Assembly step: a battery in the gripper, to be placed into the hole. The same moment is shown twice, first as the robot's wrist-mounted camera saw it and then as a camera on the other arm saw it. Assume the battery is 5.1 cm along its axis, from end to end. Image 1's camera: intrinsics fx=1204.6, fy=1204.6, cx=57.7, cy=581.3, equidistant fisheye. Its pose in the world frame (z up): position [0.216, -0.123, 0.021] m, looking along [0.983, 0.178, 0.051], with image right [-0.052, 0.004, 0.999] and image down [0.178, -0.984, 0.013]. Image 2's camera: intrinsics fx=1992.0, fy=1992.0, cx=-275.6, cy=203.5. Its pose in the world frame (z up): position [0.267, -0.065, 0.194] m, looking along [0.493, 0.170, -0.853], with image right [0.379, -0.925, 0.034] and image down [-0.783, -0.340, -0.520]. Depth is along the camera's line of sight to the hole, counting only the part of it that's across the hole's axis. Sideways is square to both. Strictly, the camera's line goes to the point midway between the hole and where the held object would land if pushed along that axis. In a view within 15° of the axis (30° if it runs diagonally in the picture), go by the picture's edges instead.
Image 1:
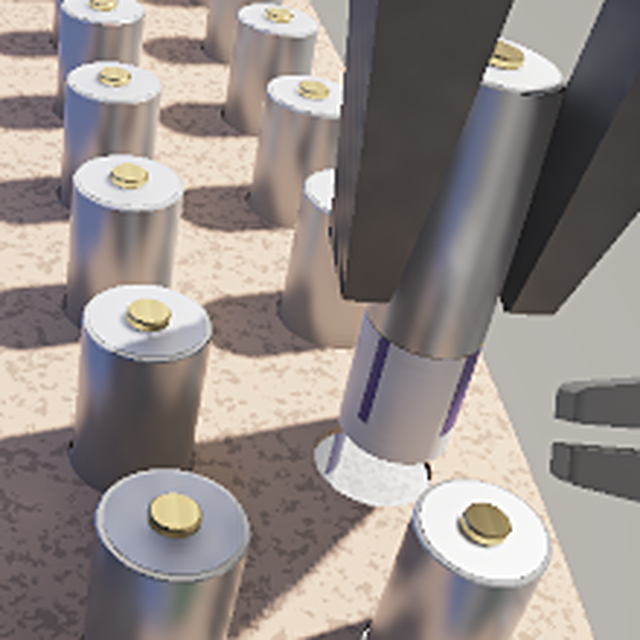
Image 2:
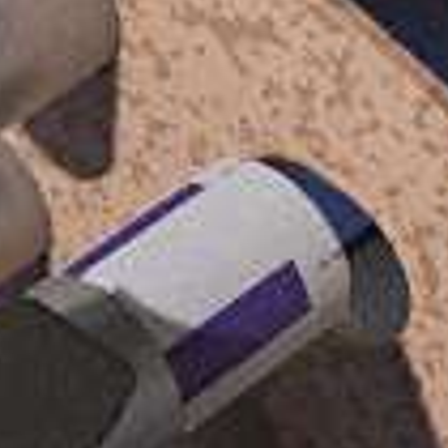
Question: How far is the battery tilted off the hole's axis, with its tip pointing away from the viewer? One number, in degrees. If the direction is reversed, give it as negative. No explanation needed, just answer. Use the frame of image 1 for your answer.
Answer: 0.0

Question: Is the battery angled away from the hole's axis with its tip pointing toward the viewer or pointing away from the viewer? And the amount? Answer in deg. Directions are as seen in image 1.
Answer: 0.0°

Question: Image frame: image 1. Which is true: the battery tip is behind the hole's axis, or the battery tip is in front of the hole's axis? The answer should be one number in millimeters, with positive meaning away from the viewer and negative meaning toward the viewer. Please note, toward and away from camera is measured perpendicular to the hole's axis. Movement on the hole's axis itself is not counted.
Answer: 4

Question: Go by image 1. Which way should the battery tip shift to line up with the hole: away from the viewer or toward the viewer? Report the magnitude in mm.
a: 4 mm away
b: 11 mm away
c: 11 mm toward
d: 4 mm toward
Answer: d
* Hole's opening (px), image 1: (373, 462)
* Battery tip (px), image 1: (393, 427)
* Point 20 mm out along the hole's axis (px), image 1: (412, 335)
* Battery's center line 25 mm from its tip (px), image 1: (443, 261)
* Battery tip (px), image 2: (277, 239)
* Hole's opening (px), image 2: (328, 257)
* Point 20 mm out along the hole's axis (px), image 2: (132, 402)
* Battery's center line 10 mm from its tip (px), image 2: (178, 310)
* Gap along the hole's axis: 4 mm
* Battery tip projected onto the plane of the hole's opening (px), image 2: (310, 215)
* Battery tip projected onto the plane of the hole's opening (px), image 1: (386, 448)

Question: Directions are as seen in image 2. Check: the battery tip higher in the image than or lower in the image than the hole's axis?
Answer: Higher
